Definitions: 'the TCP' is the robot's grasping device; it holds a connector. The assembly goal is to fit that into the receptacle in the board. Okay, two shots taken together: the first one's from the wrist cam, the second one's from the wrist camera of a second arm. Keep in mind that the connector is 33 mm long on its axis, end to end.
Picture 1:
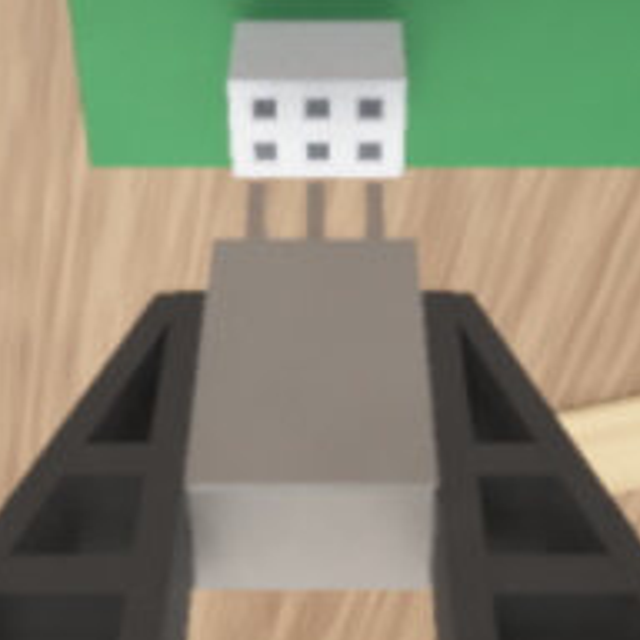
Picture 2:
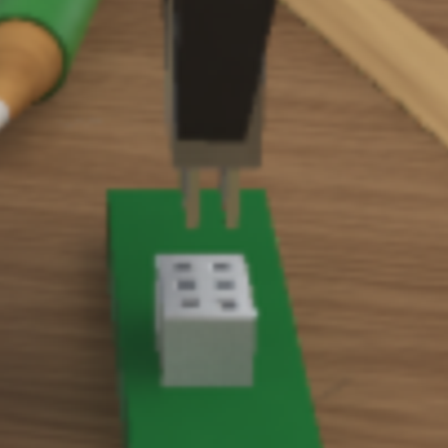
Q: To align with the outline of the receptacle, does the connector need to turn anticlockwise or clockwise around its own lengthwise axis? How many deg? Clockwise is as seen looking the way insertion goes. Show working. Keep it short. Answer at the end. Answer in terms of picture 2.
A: Across its tip, its midline runs from (183, 207) to (233, 208)
Matched to the receptacle, that would run from (183, 207) to (233, 208)
So it's rolled about 0°
Final answer: 0°
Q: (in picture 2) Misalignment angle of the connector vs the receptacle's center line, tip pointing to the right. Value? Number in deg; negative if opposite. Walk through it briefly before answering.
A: Tip at (208, 208)
10 mm back along its center line: (211, 139)
If it were straight, that would be at (211, 139)
The difference has a component of 0.0 px to the left
At about 7.8 px/mm, that's 0.0 / 7.8 = 0.0 mm
Its rear end leans asin(0.0 / 10) = 0° that way
Final answer: 0
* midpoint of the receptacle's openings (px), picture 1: (317, 131)
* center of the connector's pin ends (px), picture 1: (315, 209)
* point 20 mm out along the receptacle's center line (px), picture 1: (315, 277)
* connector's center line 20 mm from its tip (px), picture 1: (313, 384)
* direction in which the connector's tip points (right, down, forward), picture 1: [0.00, -0.54, 0.84]
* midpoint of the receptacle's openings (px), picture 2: (205, 284)
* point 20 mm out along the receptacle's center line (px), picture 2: (210, 150)
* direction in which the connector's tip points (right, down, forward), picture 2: [0.01, 0.91, 0.41]
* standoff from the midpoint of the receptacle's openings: 11.5 mm
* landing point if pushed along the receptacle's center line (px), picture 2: (205, 284)
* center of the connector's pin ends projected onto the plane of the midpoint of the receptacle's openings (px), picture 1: (317, 131)
